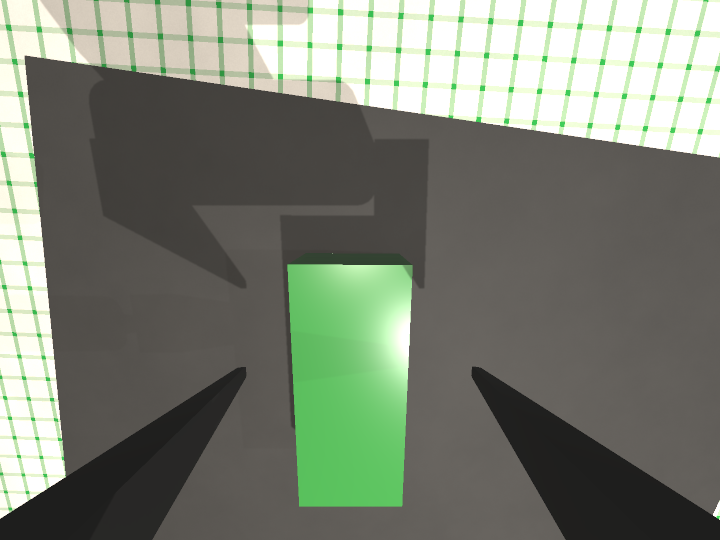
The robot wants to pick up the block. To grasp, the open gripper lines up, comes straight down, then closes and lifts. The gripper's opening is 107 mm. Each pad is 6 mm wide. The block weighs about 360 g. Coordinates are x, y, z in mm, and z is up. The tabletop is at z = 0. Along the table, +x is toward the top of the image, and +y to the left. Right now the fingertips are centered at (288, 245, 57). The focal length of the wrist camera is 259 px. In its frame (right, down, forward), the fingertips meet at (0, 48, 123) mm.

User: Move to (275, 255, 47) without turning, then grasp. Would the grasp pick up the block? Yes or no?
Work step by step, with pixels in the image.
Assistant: Open fingertips: (239, 381) and (443, 381)
Their height above the table: 47 mm
Way in: clear.
Between the pads: nothing. They close 2 mm short of it.
Answer: No
